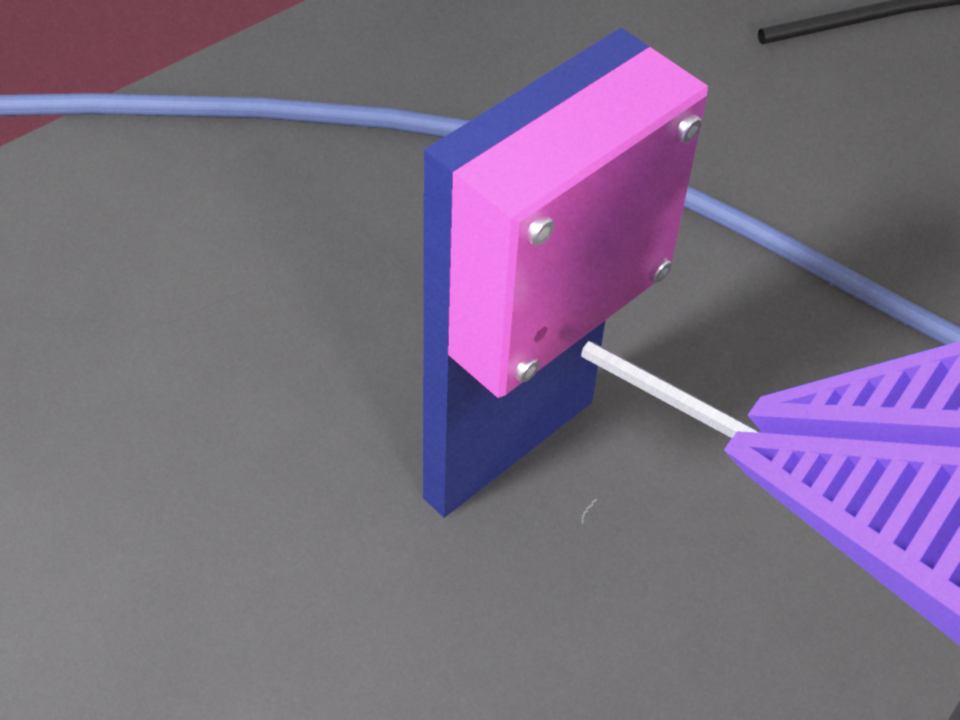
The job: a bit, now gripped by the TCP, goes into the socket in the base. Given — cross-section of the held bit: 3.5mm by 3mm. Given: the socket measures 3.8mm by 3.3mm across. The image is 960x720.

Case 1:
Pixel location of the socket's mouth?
(540,334)
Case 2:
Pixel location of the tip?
(586,348)
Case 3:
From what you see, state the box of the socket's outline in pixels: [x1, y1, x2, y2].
[533, 326, 547, 342]
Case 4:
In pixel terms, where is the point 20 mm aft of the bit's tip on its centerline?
(680,399)
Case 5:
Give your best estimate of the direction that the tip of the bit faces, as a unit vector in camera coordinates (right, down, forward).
[-0.79, -0.45, 0.42]
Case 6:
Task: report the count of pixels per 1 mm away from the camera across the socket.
2.3
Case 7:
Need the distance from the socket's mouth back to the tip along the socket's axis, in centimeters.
0.8
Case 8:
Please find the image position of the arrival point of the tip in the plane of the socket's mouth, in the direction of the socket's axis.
(555,323)
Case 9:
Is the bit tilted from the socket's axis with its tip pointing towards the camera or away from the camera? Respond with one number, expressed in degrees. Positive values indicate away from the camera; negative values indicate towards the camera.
0
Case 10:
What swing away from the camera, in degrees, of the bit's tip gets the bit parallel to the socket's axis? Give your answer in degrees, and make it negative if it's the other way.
0
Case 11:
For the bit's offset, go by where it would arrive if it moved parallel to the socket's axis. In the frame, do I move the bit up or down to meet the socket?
down
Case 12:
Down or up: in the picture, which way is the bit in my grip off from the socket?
up
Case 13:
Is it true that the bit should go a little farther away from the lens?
No
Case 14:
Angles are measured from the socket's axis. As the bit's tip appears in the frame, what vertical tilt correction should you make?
Tip tilted up
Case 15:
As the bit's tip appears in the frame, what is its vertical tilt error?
Tip tilted down
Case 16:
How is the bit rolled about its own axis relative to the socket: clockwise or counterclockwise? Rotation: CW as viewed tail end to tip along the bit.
counterclockwise
